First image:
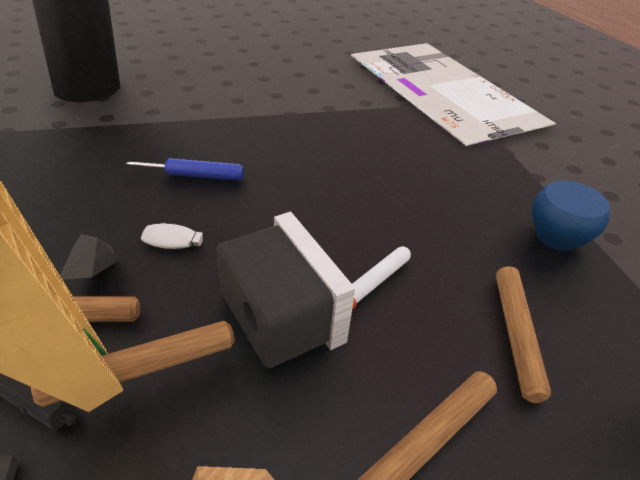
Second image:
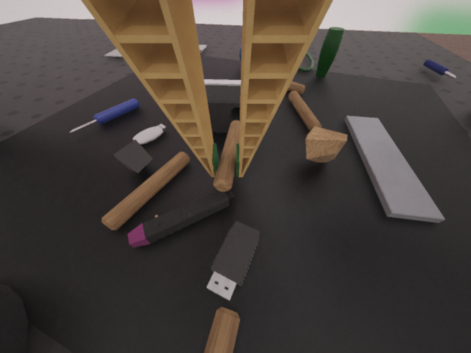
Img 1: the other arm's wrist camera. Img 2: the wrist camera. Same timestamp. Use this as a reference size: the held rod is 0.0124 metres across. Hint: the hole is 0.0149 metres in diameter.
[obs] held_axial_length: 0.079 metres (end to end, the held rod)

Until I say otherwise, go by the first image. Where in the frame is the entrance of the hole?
[250, 316]
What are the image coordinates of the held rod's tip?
[231, 332]
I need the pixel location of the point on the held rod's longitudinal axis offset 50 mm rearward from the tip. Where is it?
[114, 368]
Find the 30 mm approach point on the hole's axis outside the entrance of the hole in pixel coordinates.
[186, 342]
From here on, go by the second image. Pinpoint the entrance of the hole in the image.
[237, 114]
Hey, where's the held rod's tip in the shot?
[236, 125]
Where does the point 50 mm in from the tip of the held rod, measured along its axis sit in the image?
[228, 158]
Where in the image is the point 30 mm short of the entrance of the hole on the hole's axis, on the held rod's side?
[235, 133]
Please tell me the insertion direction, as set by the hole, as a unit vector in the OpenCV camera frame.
[0.06, -0.77, 0.64]
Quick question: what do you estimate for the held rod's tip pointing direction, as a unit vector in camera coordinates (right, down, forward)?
[0.13, -0.72, 0.69]
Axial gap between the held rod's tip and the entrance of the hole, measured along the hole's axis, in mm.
10 mm
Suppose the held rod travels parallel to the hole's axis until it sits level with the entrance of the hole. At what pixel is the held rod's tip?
[237, 119]
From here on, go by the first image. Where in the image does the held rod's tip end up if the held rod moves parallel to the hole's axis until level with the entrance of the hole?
[251, 324]
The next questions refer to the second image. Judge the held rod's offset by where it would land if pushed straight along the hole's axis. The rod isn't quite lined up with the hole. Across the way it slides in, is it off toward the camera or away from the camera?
away
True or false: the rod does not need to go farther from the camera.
True
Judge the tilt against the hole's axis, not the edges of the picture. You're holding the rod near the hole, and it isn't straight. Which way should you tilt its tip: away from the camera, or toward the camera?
toward
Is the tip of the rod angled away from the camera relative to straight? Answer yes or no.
yes
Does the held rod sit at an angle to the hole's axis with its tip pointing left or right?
right
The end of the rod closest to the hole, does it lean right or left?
It leans right.
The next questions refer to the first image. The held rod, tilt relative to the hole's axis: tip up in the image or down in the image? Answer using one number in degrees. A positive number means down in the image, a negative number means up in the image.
6
